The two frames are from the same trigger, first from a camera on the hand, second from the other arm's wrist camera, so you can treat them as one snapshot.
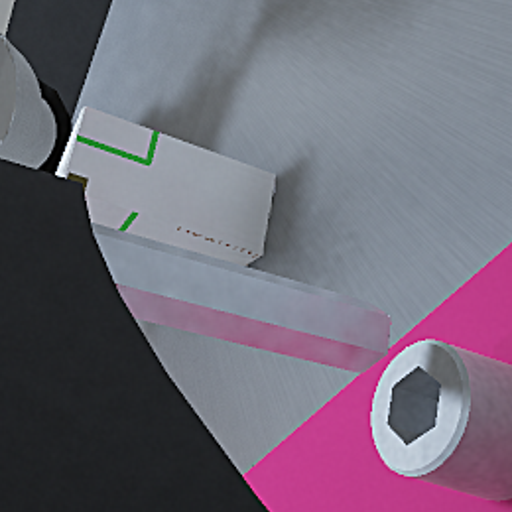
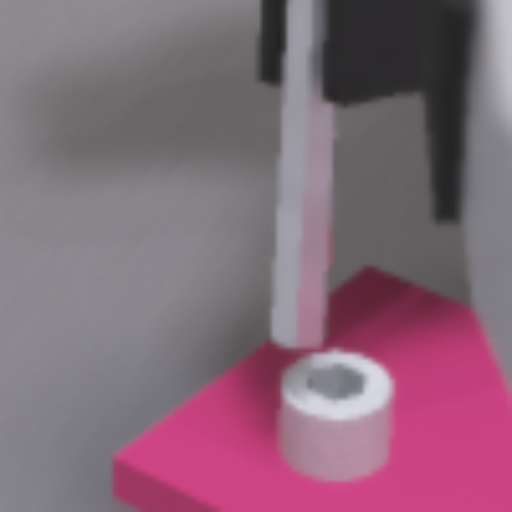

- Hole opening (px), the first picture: [412, 405]
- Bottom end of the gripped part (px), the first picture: [368, 338]
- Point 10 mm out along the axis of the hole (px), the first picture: [312, 373]
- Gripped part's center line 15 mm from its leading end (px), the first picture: [219, 298]
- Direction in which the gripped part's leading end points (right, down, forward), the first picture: [0.93, 0.24, 0.29]
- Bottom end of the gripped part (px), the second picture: [298, 338]
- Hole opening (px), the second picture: [336, 382]
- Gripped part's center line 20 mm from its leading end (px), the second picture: [307, 168]
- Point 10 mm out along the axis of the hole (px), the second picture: [339, 306]
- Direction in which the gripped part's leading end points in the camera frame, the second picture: [-0.04, 0.95, 0.30]
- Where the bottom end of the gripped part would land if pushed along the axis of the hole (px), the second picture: [296, 384]
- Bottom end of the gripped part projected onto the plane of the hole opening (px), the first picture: [428, 357]
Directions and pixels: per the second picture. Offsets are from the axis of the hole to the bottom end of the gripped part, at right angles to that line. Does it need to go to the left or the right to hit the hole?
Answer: right
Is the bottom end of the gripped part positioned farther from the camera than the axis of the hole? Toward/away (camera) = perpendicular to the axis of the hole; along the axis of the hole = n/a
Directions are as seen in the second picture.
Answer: No
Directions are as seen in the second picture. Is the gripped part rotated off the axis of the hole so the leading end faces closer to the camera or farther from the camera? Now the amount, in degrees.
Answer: 8.8° closer
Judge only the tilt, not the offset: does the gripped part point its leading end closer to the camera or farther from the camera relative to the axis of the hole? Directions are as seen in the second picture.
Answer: Closer
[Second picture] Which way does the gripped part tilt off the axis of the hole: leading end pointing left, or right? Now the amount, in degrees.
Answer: 1.5° left
